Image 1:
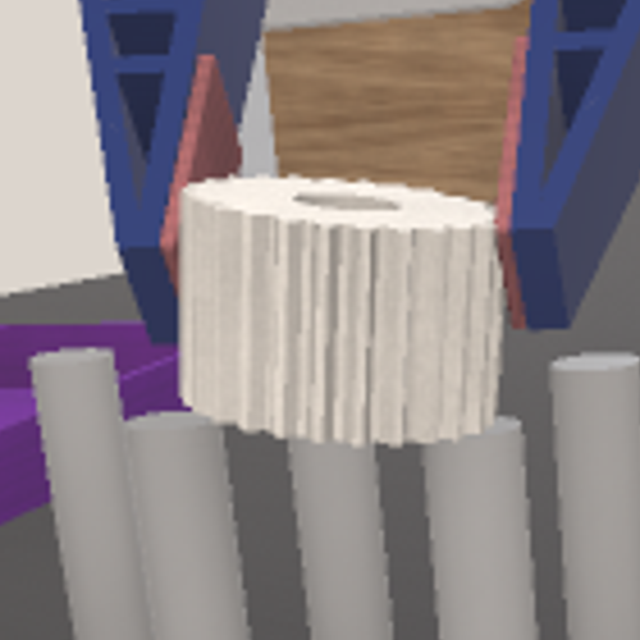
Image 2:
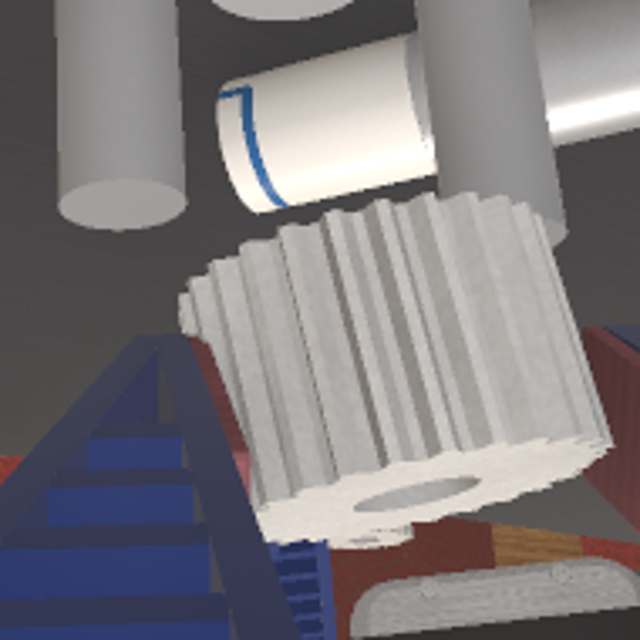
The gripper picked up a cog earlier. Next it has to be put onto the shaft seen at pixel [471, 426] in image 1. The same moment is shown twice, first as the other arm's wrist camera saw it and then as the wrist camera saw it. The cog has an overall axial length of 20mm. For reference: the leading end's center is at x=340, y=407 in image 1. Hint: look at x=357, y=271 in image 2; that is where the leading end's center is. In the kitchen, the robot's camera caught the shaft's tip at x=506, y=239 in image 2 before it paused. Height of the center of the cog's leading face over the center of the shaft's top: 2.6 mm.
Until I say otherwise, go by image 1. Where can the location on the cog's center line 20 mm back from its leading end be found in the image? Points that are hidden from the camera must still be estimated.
x=347, y=204
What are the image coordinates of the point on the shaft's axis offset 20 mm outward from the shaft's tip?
x=454, y=223
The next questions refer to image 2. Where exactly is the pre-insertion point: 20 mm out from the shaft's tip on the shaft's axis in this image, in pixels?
x=539, y=460
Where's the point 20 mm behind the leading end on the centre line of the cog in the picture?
x=416, y=492
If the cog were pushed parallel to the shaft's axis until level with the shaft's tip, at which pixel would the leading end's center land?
x=355, y=244
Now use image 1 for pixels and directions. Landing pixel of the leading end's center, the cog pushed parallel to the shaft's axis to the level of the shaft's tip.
x=342, y=432
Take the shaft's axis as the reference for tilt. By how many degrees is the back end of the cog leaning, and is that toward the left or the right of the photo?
8°, toward the right.
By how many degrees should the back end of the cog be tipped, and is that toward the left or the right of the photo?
8°, toward the left.
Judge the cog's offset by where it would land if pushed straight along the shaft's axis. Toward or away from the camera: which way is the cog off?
Away from the camera
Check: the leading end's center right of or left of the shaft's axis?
Left
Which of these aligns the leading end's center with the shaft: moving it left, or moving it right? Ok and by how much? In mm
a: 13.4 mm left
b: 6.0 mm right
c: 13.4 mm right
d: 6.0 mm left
c
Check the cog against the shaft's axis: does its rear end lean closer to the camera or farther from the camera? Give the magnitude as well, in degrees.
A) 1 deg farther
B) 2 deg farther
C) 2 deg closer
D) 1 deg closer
C
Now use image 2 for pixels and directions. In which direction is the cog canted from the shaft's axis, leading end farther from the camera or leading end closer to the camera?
Closer
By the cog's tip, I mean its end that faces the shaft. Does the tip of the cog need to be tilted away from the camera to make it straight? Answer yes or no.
yes
